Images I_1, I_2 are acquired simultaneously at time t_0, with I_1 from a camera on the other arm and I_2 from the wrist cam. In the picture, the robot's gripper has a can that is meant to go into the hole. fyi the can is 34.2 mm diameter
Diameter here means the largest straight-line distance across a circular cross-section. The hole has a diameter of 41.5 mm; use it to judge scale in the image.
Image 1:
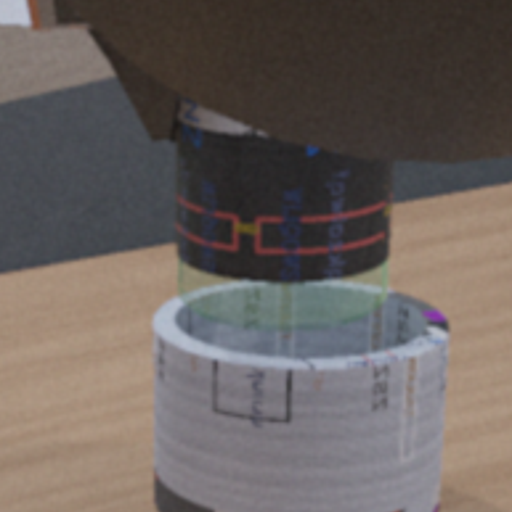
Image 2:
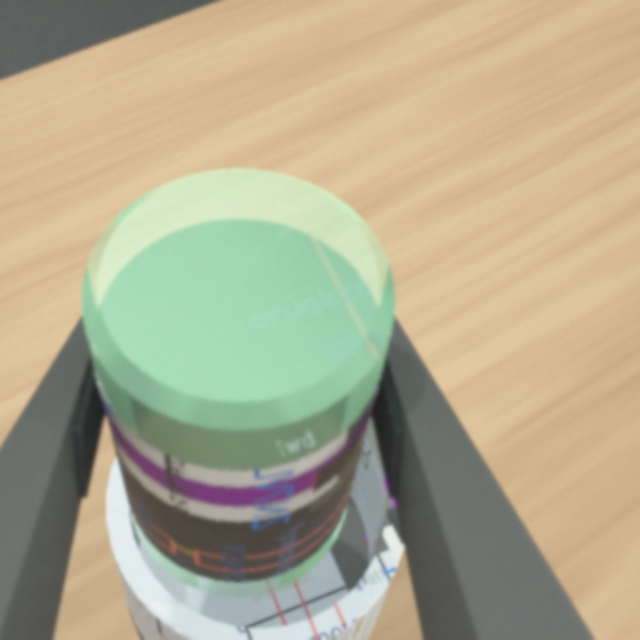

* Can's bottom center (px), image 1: (280, 301)
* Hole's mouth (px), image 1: (298, 318)
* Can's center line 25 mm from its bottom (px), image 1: (284, 154)
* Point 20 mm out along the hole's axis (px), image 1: (302, 202)
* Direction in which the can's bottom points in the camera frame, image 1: [0.05, 0.94, 0.35]
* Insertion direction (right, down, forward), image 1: [0.04, 0.95, 0.32]
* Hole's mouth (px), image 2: (257, 492)
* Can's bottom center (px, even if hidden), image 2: (237, 487)
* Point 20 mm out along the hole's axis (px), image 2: (260, 434)
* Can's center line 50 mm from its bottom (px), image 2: (238, 314)
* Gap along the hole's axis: 0.33 cm
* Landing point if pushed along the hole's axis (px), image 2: (237, 496)
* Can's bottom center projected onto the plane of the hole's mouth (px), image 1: (280, 319)

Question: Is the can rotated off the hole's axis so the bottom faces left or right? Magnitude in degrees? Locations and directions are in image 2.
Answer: Right, 0.2°

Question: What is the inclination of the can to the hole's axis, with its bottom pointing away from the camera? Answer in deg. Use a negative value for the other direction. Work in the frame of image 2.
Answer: 1.7

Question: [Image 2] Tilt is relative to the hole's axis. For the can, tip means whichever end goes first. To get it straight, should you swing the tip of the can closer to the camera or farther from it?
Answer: closer

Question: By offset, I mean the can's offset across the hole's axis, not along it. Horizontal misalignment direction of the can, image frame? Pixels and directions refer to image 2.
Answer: left

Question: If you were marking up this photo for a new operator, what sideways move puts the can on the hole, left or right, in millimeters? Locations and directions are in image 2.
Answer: Right, 3.1 mm

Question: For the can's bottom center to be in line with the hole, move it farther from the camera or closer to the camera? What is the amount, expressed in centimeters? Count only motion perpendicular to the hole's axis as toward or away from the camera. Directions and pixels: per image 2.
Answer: Farther, 0.08 cm

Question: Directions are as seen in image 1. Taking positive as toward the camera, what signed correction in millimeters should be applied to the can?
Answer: -1.0 mm
